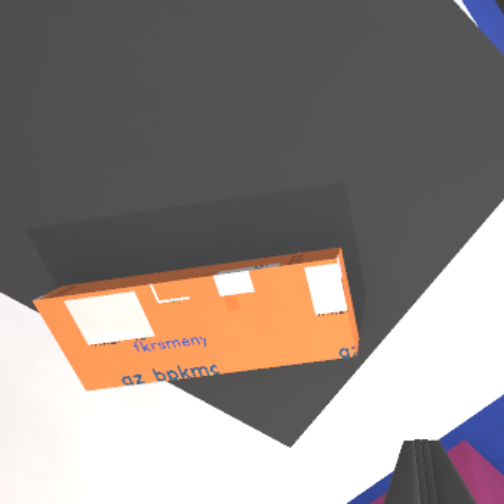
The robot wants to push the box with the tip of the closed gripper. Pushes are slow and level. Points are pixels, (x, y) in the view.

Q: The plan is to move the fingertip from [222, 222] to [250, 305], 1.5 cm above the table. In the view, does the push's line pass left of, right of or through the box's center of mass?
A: Right of it

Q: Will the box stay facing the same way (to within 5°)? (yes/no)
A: no
